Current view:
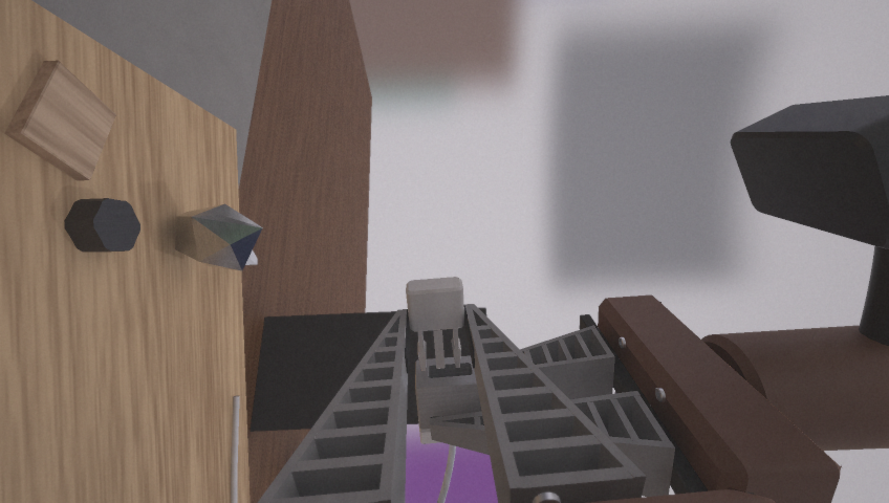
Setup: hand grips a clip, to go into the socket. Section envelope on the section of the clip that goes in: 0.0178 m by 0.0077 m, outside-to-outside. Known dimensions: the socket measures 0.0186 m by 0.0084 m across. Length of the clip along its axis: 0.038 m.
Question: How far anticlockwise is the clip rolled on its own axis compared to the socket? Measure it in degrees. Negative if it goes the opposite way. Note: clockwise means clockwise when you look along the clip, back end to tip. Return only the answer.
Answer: 0
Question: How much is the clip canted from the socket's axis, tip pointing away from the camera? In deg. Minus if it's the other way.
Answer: 4
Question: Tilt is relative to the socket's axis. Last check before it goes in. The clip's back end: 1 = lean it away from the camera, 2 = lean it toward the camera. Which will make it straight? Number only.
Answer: 1
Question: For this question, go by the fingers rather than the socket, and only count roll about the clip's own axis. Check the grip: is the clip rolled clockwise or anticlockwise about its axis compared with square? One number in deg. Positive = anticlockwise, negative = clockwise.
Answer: 0
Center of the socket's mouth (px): x=449, y=370
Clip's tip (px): x=440, y=363
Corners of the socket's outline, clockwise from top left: x=427, y=365, x=470, y=362, x=473, y=374, x=428, y=378
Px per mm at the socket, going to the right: 2.4
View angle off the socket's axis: 53°
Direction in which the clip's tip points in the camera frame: [0.06, 0.91, 0.41]
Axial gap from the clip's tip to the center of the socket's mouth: 2 mm
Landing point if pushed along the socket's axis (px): x=440, y=368
